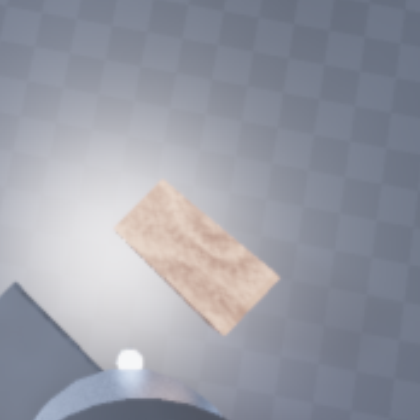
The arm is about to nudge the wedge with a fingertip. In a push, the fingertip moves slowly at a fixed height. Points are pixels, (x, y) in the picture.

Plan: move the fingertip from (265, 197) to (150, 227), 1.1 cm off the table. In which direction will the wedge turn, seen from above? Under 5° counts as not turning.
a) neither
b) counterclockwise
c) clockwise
b

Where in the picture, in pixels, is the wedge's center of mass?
(202, 265)
